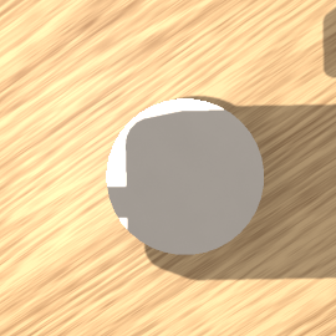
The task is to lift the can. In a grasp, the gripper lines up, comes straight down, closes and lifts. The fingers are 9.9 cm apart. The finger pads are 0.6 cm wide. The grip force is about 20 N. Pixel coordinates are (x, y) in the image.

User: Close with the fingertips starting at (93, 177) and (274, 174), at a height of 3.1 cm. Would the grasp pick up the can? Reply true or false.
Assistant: true
